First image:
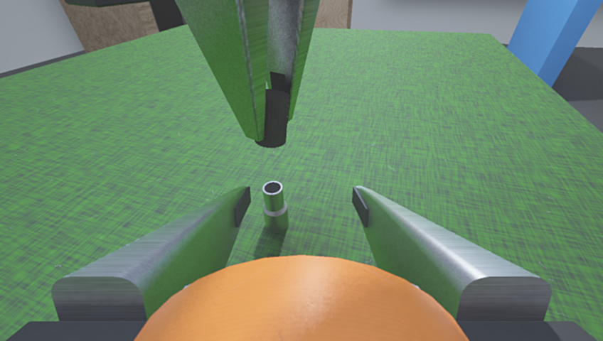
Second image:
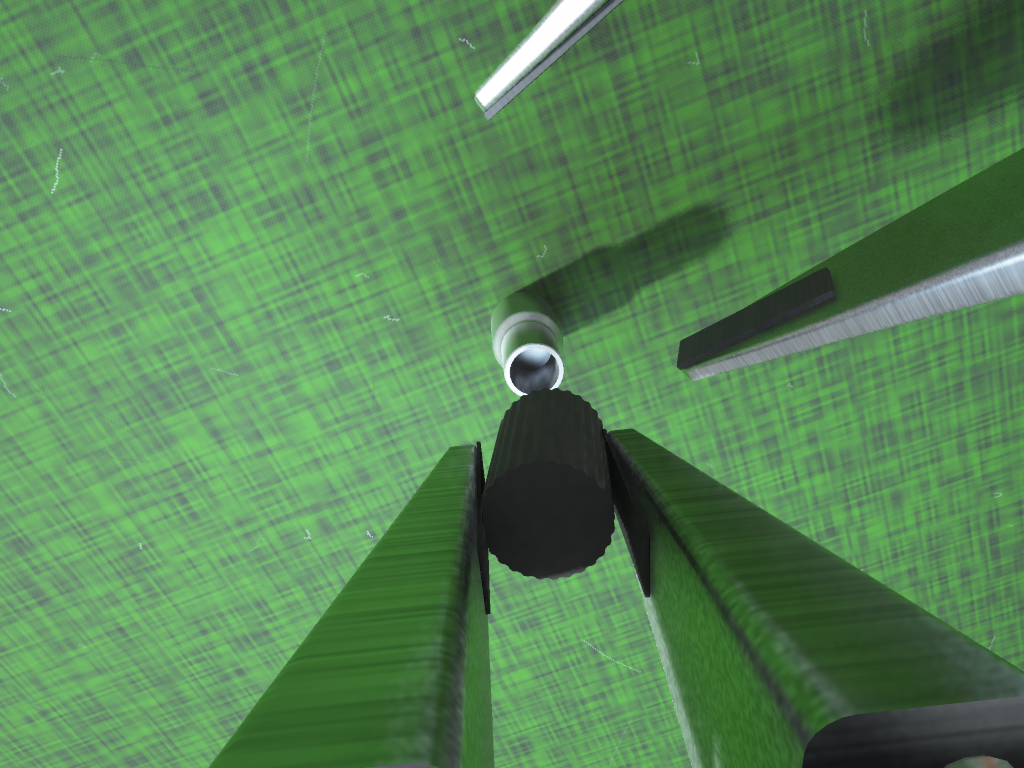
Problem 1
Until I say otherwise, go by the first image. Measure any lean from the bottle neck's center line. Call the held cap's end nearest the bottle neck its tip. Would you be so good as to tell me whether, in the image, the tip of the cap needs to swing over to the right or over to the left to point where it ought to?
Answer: It needs to swing 8° over to the right.
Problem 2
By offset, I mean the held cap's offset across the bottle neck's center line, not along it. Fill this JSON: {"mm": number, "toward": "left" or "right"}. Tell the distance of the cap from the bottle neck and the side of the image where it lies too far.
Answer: {"mm": 2, "toward": "right"}
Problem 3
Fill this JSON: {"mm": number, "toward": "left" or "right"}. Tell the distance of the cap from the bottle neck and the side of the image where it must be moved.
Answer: {"mm": 2, "toward": "left"}
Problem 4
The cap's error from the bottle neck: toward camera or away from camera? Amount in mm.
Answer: Toward camera, 2 mm.
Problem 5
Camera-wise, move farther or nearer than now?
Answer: Farther
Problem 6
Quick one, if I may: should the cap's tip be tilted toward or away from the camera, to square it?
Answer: Away
